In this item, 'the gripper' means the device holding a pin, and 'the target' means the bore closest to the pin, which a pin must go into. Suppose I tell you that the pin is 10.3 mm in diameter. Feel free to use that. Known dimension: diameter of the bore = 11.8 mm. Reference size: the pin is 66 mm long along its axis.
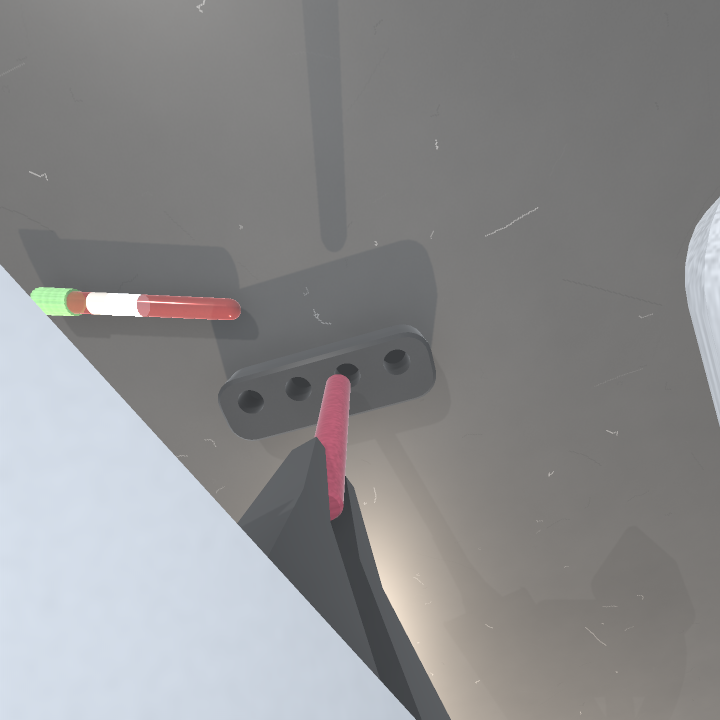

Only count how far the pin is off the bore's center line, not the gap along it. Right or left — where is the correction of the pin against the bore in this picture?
Right
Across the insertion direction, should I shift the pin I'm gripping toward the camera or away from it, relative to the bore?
I should shift it toward the camera.
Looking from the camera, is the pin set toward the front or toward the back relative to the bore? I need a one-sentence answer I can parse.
It is set toward the back.
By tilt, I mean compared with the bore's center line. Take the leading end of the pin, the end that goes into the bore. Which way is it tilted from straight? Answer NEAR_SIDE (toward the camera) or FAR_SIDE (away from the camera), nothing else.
NEAR_SIDE
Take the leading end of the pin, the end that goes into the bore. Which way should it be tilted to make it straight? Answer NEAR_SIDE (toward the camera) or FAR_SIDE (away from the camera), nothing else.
FAR_SIDE
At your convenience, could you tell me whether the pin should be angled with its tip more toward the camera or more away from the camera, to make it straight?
Away
